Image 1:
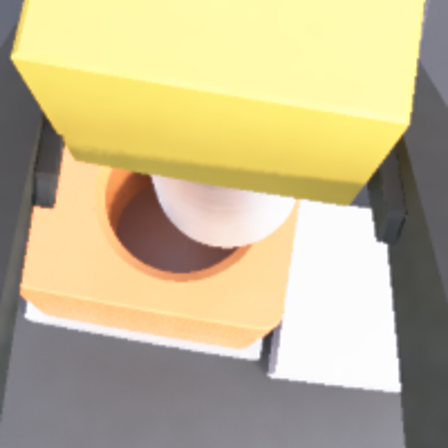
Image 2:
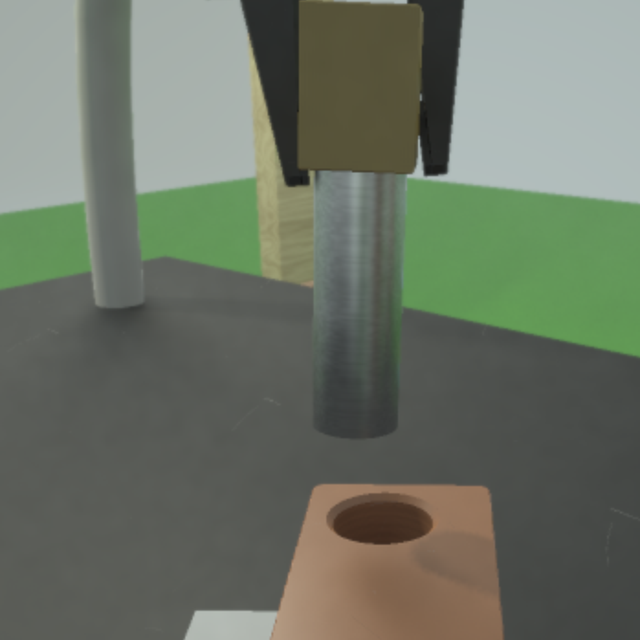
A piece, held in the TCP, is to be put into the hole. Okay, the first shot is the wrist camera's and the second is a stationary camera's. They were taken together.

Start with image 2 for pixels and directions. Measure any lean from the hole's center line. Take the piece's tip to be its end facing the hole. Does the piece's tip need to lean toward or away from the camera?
It needs to lean away from the camera.

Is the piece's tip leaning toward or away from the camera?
It's leaning toward the camera.

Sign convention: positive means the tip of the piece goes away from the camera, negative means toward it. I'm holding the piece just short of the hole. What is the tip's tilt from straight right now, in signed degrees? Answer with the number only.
-2

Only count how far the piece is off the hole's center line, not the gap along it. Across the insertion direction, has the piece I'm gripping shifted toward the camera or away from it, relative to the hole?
It has shifted away from the camera.

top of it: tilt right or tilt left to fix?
left

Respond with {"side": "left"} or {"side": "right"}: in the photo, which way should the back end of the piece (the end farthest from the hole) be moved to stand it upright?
{"side": "left"}

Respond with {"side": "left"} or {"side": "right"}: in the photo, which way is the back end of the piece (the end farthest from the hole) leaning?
{"side": "right"}

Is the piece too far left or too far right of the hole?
left

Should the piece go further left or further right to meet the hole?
right
